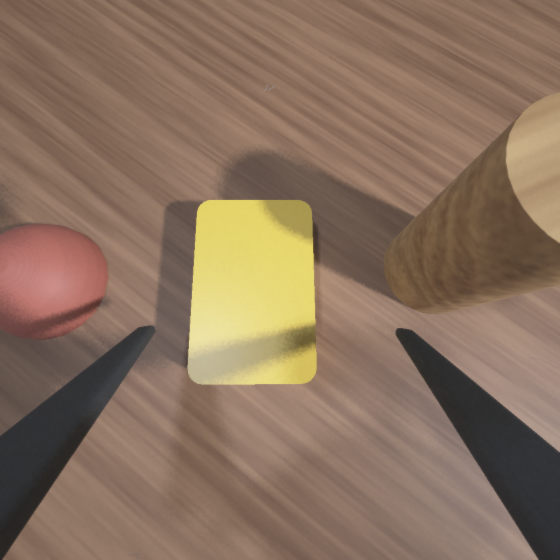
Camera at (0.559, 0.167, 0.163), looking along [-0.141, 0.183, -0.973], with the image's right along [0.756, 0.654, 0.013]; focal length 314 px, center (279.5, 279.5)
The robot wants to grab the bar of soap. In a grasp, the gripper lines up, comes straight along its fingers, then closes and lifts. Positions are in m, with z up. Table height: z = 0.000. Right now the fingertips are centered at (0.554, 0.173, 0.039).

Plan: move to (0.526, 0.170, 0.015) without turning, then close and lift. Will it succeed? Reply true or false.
true
